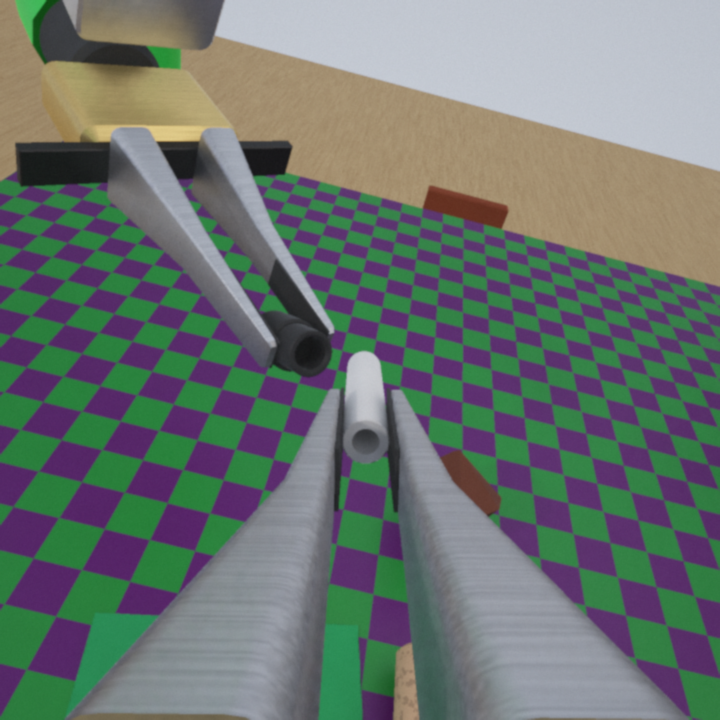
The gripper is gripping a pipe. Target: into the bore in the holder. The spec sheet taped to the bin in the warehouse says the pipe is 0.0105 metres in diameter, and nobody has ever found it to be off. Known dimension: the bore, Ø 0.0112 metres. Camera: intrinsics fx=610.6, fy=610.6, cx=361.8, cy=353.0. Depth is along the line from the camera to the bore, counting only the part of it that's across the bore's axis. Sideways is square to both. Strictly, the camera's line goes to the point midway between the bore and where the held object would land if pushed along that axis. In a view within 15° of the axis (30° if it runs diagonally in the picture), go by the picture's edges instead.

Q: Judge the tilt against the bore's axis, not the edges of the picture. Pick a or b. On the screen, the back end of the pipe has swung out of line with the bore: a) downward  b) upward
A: a

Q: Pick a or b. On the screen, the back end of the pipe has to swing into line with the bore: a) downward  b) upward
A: b

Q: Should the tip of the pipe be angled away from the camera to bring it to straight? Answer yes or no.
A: no

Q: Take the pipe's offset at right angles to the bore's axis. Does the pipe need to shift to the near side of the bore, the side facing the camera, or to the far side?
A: near

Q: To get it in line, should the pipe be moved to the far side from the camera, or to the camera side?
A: To the camera side, 10.9 mm.
